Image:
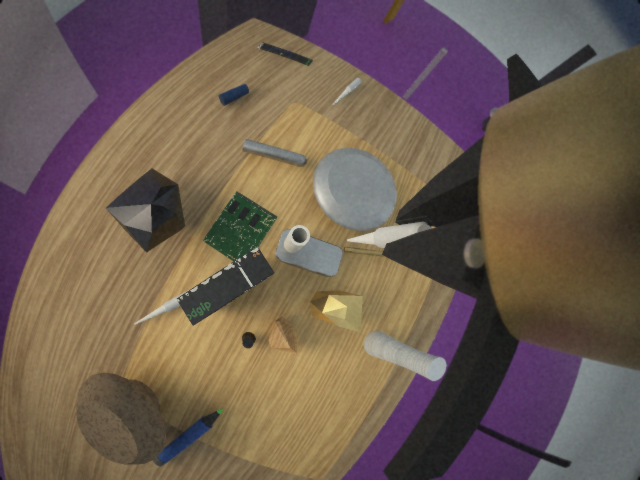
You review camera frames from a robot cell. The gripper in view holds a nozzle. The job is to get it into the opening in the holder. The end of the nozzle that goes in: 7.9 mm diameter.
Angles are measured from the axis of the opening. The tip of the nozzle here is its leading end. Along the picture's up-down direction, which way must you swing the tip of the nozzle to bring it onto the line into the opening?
Downward
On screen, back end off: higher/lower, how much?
Lower, 8.4°
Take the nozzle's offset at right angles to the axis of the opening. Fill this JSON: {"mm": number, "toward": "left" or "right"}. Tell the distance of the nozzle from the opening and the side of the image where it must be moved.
{"mm": 26.3, "toward": "left"}
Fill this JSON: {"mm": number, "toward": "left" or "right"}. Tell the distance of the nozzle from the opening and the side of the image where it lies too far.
{"mm": 26.3, "toward": "right"}
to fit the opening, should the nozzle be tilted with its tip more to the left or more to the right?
right
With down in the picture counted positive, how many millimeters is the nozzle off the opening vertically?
10.8 mm
